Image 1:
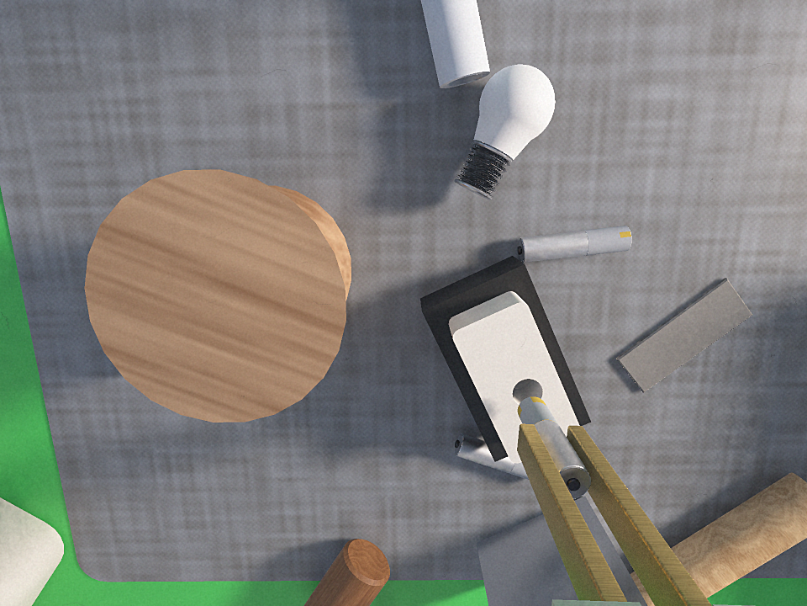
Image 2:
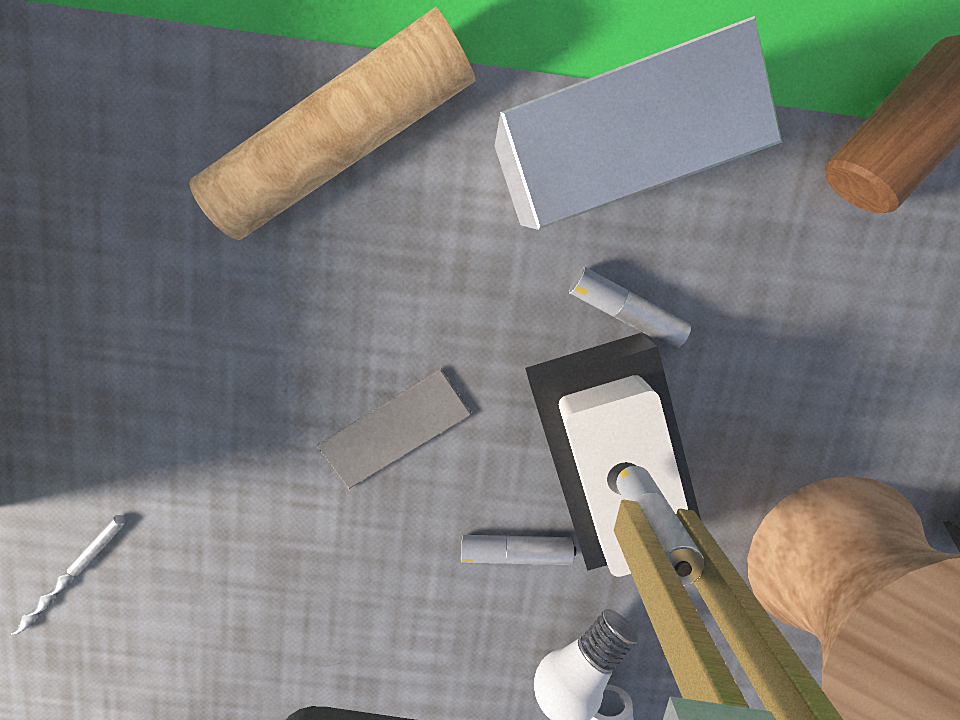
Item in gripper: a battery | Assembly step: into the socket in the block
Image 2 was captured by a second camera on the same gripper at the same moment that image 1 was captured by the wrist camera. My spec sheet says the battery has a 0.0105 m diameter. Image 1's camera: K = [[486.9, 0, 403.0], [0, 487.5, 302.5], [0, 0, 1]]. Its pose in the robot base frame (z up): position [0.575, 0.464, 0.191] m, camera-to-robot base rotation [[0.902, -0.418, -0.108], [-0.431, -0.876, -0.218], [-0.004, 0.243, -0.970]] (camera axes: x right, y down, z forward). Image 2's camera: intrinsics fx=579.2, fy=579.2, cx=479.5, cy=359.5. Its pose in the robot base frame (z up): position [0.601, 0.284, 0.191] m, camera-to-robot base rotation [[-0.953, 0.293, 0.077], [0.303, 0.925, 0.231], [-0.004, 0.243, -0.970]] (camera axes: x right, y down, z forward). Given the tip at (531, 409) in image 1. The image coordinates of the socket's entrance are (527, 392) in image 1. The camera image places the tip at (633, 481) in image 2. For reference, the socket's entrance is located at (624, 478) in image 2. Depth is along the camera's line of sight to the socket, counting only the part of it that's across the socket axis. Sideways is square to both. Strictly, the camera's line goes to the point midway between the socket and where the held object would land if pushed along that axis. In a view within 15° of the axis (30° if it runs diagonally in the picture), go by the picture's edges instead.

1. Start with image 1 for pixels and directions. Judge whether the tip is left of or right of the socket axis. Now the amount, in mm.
left, 1.7 mm

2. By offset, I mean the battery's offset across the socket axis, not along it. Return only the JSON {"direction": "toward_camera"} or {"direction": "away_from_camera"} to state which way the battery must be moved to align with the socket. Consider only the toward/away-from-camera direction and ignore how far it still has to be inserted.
{"direction": "toward_camera"}
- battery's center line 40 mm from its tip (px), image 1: (567, 474)
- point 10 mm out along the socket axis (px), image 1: (534, 404)
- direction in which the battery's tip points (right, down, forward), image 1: [0.00, -0.24, 0.97]
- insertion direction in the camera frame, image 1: [0.00, -0.24, 0.97]
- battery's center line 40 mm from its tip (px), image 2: (676, 557)
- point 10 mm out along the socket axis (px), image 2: (632, 493)
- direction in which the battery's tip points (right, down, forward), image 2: [0.00, -0.24, 0.97]
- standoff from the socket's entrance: 7.8 mm
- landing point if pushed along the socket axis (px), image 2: (627, 470)
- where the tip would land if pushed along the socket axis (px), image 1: (526, 400)

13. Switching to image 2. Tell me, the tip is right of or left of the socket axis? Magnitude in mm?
right, 2.0 mm
